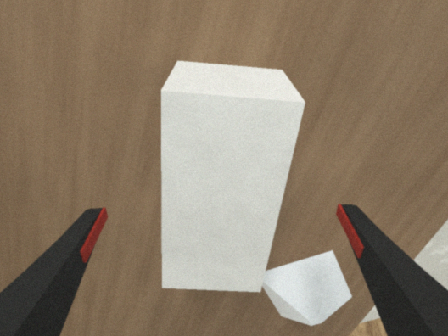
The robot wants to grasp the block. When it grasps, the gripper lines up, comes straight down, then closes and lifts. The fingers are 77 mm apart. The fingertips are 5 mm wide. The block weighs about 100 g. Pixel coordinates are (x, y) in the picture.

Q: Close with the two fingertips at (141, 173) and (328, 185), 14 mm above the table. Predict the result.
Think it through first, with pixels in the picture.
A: Way in: clear.
The fingers overlap it by 17 mm from their tips.
Width at the pads: 40 mm
Once gripped, the pads press on it head-on.
Weight: about 100 g
Center of mass: (220, 181), 0 mm horizontally from the middle of where it's gripped
The pads can hold that.
Answer: It's held firmly, and lifts cleanly.
